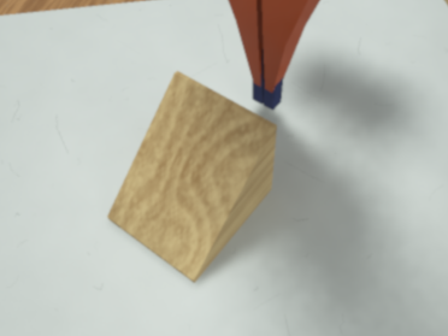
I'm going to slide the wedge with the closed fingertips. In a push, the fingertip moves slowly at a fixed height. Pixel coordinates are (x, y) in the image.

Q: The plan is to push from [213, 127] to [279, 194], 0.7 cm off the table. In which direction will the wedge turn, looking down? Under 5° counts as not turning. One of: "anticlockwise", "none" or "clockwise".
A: clockwise
